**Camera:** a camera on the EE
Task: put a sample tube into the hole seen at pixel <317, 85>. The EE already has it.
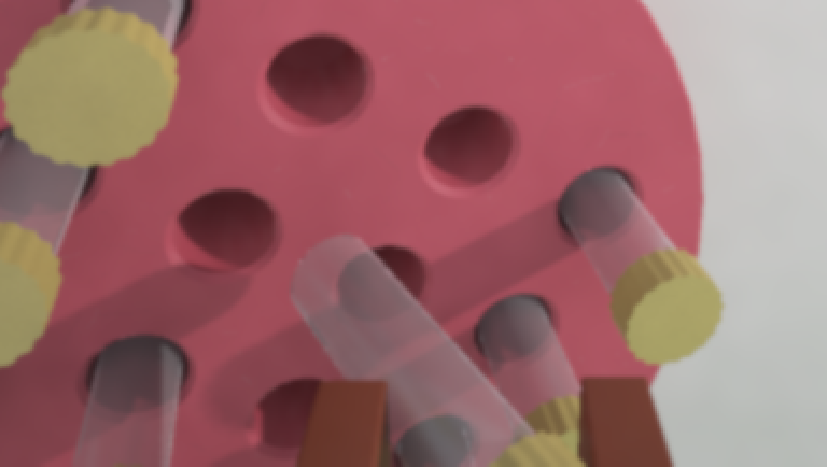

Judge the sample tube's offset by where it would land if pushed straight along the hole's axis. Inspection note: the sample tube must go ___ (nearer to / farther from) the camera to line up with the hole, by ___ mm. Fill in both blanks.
Nearer to, 30.2 mm
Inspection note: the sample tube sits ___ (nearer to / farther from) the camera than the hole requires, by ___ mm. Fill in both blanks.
Farther from, 30.2 mm
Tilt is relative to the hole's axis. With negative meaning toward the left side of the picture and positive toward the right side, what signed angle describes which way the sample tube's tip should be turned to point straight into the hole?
+21.2°
